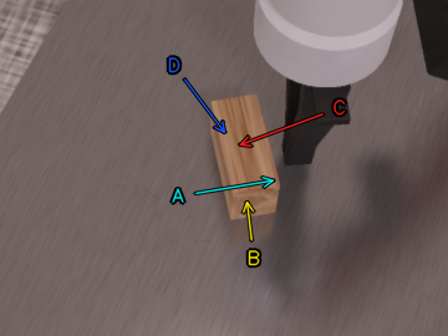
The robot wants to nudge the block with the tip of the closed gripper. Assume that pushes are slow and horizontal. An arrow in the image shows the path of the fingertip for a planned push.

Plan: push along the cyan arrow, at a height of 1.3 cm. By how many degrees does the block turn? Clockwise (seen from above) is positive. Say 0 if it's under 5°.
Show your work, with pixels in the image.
The push goes from (195, 193) to (272, 180).
In the image, it goes mostly right.
The center of mass is at (243, 156). Projected to the push's height, it's at (242, 161).
The push's line passes below the center of mass.
Pushing right, below the center of mass, turns it counterclockwise.
Answer: -55
